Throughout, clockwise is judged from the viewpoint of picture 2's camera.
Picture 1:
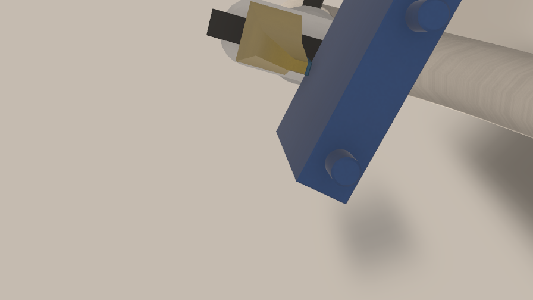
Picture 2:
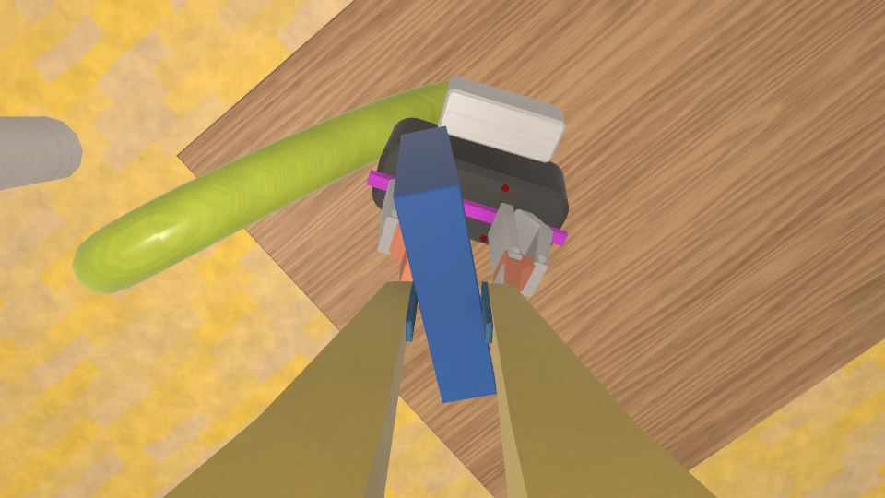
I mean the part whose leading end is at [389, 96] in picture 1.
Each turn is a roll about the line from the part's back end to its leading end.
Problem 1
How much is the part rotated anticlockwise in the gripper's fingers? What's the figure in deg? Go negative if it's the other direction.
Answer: 11

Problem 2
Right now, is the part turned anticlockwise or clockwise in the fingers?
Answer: anticlockwise
